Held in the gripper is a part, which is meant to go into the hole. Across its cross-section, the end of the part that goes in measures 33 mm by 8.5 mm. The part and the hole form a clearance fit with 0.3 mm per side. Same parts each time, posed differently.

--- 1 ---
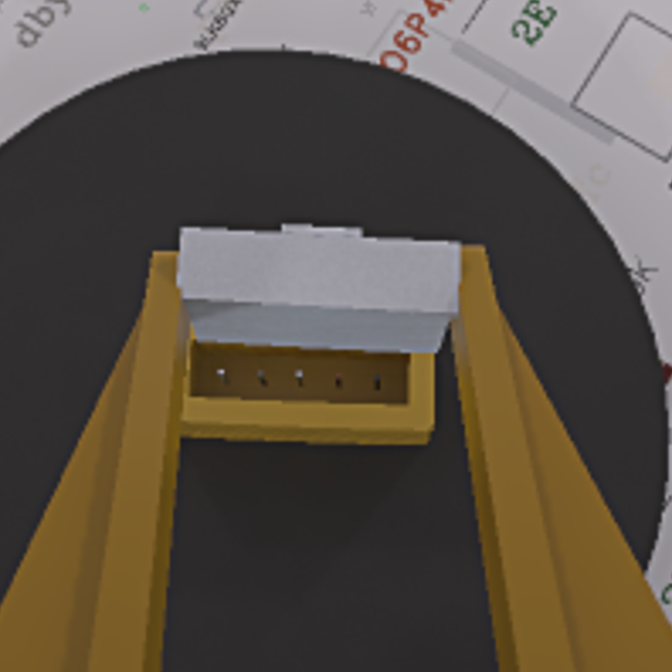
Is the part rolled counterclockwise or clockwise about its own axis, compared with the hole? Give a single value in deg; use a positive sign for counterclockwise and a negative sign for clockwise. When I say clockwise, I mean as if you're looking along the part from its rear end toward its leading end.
-1
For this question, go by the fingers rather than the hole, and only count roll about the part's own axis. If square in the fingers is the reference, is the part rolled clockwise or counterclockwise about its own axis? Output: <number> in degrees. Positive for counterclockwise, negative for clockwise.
-4
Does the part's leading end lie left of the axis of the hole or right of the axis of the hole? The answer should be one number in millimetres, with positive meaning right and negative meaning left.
4
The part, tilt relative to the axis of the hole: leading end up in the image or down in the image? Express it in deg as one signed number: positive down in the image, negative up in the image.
0
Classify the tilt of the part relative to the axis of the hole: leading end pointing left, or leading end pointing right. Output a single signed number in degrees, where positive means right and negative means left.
-2
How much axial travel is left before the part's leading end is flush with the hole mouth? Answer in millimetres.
Can't tell exactly from nearly end-on: probably 14 to 38 mm. A side view would settle it.

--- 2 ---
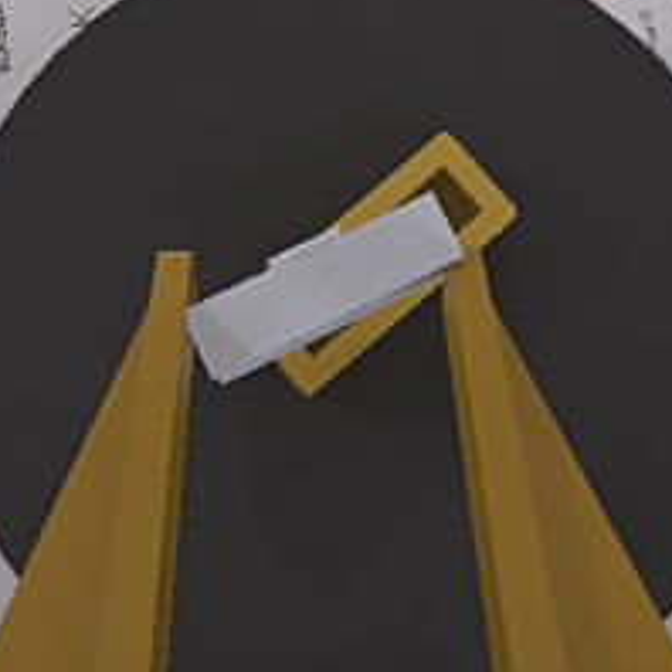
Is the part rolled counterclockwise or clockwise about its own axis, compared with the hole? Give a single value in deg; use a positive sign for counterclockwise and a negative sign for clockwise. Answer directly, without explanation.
-14
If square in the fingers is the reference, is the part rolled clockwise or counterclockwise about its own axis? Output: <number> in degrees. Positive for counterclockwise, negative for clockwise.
25
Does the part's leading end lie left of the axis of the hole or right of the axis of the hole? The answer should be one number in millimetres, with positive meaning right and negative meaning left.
-10
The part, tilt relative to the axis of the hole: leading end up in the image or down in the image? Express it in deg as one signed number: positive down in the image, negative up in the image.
0
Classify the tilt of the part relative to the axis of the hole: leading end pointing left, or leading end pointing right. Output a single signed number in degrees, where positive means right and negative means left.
0
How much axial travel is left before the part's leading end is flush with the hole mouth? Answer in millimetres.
Can't tell exactly from nearly end-on: probably 1 to 25 mm. A side view would settle it.

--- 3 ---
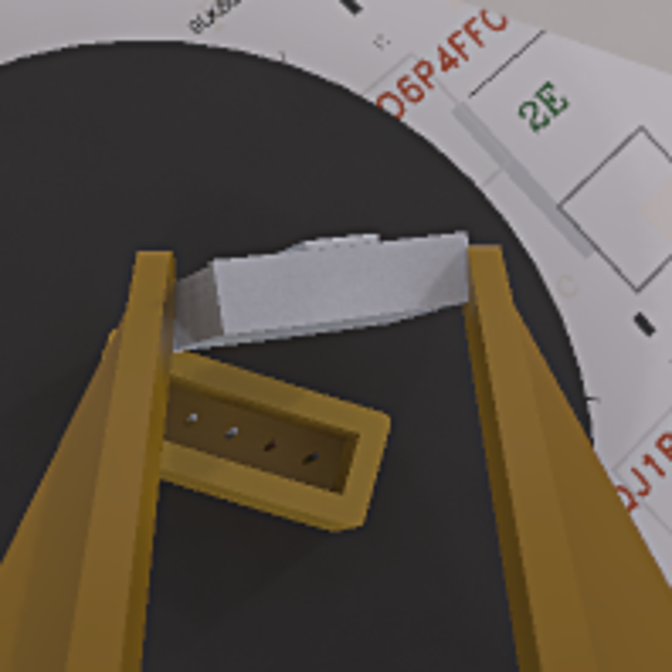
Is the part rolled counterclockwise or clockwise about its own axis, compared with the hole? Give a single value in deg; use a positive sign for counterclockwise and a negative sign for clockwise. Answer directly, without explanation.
27
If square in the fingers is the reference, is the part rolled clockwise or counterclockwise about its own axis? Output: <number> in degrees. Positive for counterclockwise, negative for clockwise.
9
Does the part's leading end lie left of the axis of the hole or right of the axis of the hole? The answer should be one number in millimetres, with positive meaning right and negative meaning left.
4
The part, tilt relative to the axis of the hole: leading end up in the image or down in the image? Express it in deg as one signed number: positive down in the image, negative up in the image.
-3
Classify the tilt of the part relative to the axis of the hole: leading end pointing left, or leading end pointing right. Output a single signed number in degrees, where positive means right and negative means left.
-11
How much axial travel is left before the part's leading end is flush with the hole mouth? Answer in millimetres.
Can't tell exactly from nearly end-on: probably 0 to 18 mm. A side view would settle it.

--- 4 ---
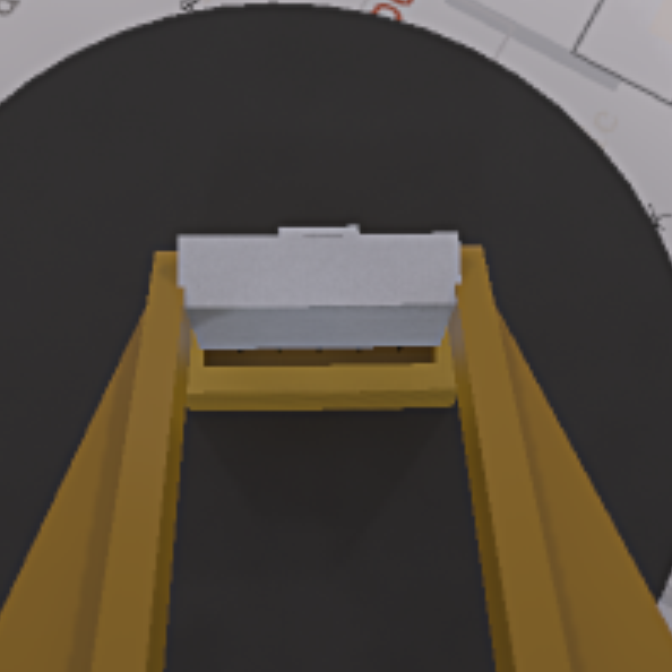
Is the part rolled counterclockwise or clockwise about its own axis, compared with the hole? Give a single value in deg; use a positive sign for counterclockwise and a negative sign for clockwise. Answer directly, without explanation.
0
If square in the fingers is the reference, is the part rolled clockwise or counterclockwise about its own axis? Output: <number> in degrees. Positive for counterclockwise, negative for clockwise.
0
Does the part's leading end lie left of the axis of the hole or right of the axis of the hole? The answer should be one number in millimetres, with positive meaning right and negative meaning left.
0
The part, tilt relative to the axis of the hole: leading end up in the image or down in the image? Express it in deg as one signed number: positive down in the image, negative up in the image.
0
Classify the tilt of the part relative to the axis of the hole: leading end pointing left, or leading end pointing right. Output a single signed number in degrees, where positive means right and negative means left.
0
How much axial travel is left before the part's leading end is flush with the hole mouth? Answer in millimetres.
Can't tell exactly from nearly end-on: probably 1 to 24 mm. A side view would settle it.

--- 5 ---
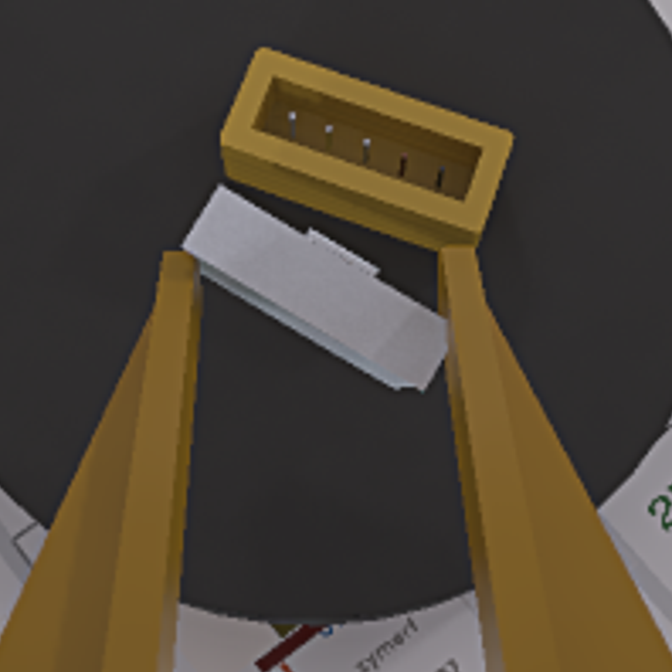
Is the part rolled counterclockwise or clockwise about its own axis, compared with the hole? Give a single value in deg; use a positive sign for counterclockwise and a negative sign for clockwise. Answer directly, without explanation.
-10
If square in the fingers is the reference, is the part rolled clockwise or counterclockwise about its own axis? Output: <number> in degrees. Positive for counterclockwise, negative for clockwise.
-32
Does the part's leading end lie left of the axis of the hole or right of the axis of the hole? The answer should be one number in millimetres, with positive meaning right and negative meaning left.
-7
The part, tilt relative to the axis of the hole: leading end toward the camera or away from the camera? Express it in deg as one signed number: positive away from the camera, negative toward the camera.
10
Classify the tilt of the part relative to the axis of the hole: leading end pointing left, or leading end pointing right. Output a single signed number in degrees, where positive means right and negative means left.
-5
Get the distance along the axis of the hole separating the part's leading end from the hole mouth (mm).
7

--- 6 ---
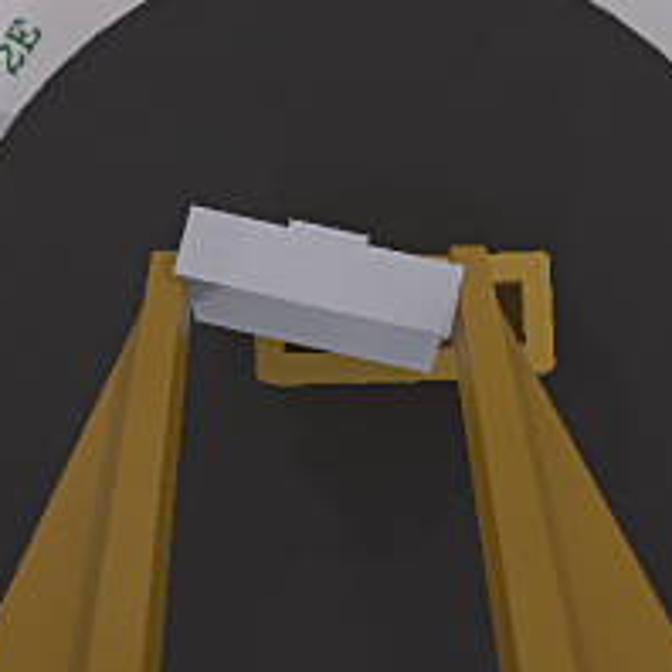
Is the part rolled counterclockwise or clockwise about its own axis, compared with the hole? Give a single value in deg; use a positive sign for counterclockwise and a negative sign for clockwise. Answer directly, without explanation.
-14
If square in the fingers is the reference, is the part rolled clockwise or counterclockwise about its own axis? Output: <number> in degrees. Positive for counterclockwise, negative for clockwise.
-14
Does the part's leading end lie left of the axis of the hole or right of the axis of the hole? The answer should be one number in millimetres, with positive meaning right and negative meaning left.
-12
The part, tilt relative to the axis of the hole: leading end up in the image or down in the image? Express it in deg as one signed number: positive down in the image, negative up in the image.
9
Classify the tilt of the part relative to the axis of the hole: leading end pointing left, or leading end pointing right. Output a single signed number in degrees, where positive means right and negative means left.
-5
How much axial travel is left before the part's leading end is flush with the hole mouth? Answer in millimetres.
Can't tell exactly from nearly end-on: probably 0 to 15 mm. A side view would settle it.

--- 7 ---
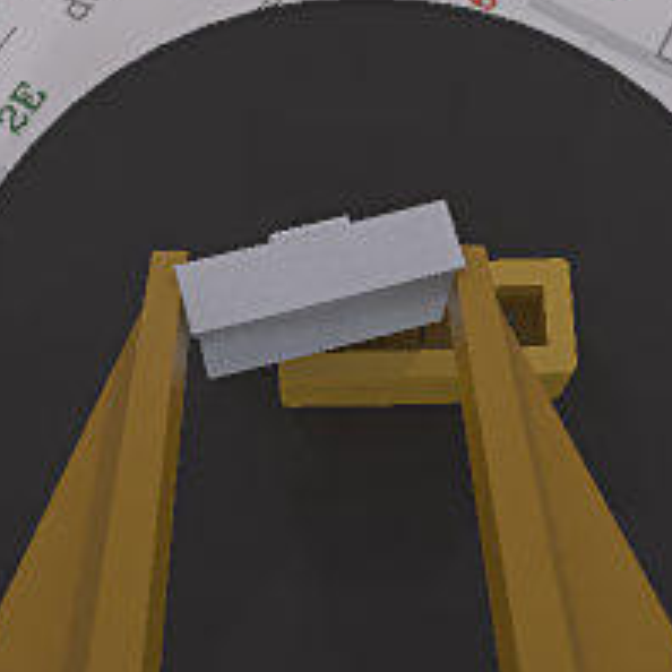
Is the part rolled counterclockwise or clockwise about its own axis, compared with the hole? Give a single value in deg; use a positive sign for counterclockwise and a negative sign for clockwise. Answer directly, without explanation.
14
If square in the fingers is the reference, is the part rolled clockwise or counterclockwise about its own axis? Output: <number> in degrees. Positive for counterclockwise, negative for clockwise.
14
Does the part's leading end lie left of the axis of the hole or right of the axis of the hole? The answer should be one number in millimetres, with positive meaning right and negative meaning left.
-15
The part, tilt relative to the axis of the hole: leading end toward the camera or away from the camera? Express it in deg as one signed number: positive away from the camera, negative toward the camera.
2
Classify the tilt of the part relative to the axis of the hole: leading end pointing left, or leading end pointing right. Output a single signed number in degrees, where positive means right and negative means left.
-1
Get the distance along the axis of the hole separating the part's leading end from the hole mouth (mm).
1
